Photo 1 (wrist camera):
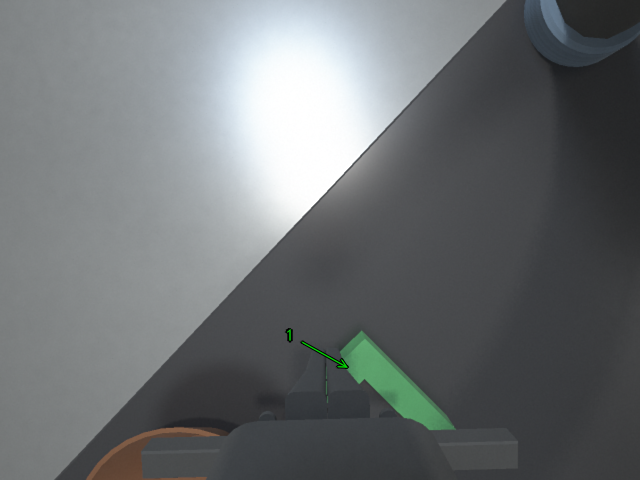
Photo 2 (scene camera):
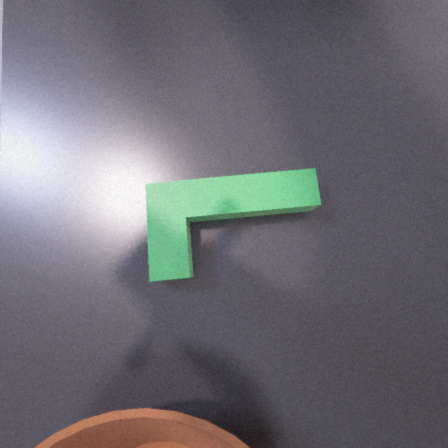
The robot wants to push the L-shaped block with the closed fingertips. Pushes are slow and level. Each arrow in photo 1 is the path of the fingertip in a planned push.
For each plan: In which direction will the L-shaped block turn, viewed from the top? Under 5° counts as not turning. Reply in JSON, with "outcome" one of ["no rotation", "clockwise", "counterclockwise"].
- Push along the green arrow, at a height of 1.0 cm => {"outcome": "no rotation"}
